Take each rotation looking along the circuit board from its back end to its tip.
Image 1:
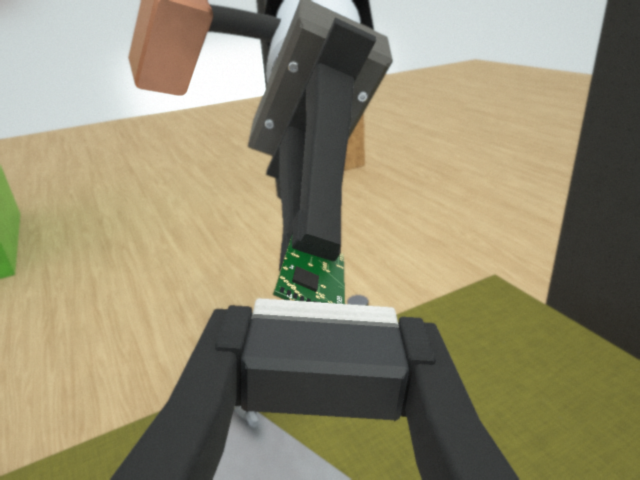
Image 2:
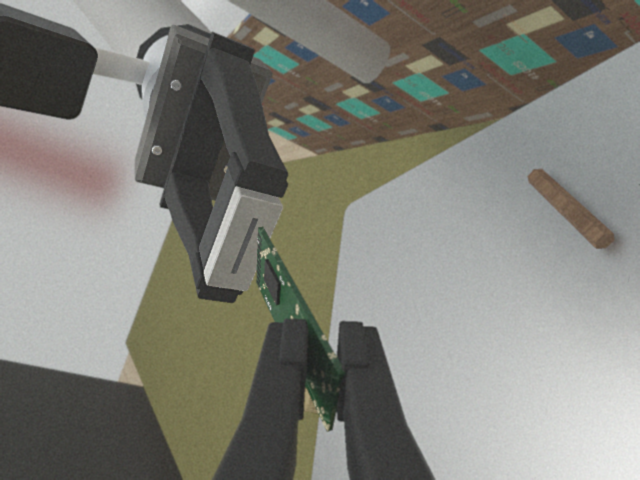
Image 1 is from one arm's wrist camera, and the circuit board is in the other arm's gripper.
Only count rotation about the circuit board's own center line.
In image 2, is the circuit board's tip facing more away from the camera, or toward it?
away

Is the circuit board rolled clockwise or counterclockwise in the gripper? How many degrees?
clockwise, 3.2°
